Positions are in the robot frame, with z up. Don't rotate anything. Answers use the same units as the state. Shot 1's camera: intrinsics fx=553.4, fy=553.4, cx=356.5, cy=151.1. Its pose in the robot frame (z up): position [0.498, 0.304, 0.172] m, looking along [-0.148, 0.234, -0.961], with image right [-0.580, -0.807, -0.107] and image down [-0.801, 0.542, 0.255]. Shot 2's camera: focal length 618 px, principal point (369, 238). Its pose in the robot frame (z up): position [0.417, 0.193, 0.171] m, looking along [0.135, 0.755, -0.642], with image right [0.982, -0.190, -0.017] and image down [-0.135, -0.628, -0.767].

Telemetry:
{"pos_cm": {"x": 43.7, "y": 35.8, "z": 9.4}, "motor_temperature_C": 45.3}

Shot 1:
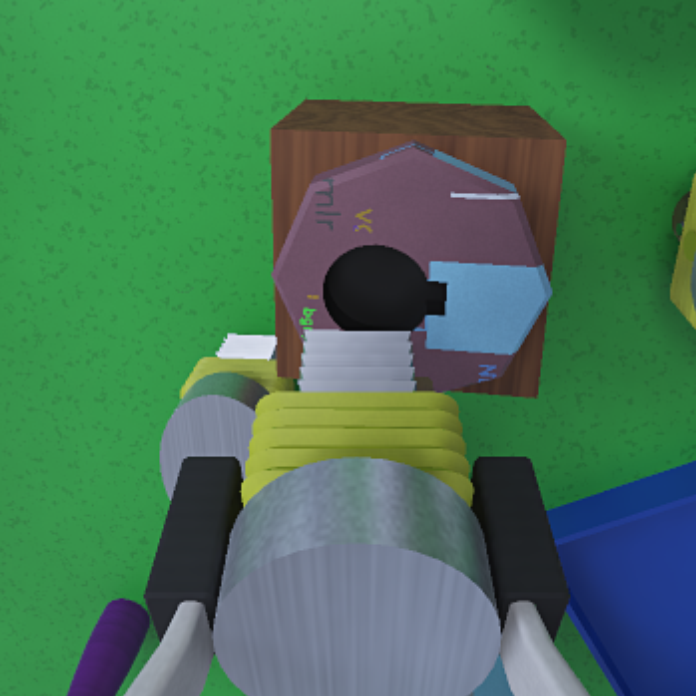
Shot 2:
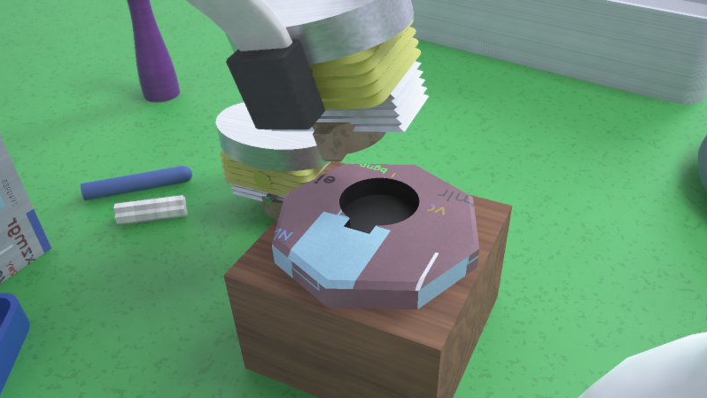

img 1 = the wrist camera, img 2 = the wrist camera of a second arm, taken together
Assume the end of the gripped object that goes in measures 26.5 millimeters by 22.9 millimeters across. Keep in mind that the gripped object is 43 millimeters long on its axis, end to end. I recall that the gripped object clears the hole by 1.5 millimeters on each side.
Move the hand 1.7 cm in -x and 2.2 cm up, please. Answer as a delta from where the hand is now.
{"x": -1.7, "y": 0.0, "z": 2.2}

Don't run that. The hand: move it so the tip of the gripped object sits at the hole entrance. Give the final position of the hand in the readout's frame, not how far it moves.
{"x": 44.3, "y": 35.1, "z": 7.3}
